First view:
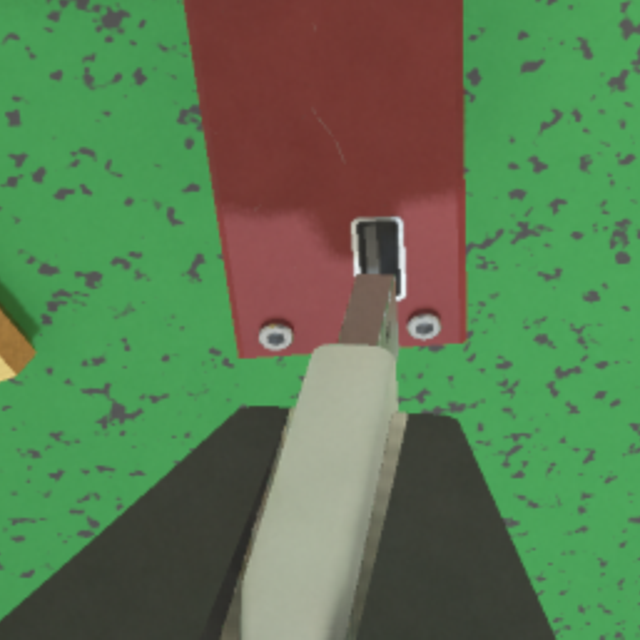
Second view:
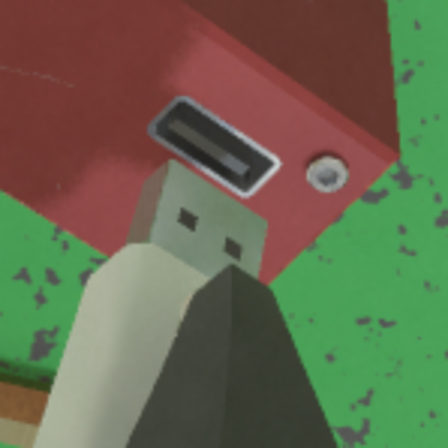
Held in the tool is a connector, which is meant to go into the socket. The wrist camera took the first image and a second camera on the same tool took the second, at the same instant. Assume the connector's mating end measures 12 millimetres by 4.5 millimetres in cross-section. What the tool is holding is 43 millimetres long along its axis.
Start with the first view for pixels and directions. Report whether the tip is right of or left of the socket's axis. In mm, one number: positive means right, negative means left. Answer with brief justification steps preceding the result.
Tip at (378, 311), socket at (379, 259)
Gap along the axis ≈ 8.8 mm
Pushed straight in, it lands at (380, 258)
Its miss has a component of 0.9 px right
Scale that way ≈ 8.19 px/mm
Offset = 0.9 / 8.19 = 0.1 mm
Final answer: 0.1

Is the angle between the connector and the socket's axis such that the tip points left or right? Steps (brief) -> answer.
Tip at (378, 311)
30 mm back along its center line: (318, 556)
If it were straight, that would be at (369, 554)
The difference has a component of 51.1 px left
At about 11.14 px/mm, that's 51.1 / 11.14 = 4.6 mm
Its back end leans asin(4.6 / 30) = 9° that way, so its tip points right
Final answer: right

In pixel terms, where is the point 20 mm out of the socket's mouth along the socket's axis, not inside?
(374, 390)

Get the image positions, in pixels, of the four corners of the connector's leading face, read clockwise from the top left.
(356, 271), (395, 273), (399, 349), (362, 347)

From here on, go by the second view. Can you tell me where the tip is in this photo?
(206, 201)

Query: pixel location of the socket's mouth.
(214, 146)

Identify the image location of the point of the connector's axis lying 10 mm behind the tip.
(186, 284)

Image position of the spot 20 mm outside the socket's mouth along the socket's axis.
(196, 286)

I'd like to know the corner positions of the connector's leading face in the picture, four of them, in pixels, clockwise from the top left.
(142, 181), (171, 155), (269, 220), (240, 244)

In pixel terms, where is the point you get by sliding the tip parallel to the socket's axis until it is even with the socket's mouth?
(214, 145)
